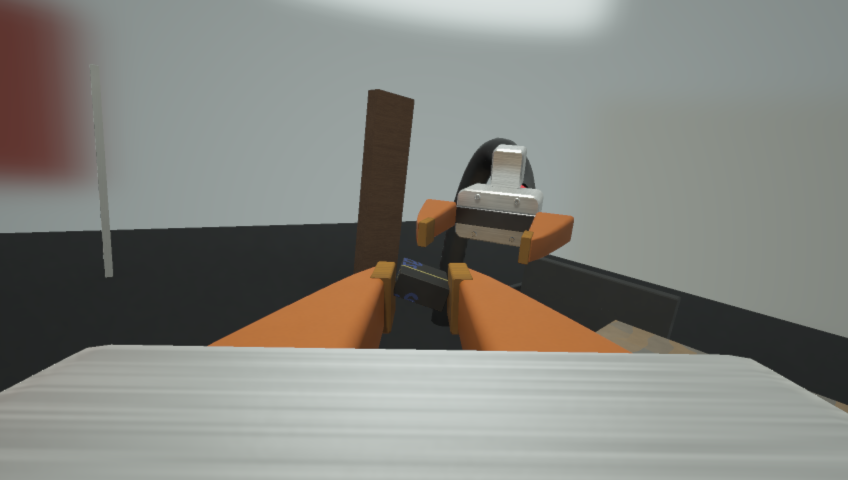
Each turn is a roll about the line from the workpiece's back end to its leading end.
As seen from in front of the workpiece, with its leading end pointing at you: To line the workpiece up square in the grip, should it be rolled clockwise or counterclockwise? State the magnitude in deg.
clockwise, 19°
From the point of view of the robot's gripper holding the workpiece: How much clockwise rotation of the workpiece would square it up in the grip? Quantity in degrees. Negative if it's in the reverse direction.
-19
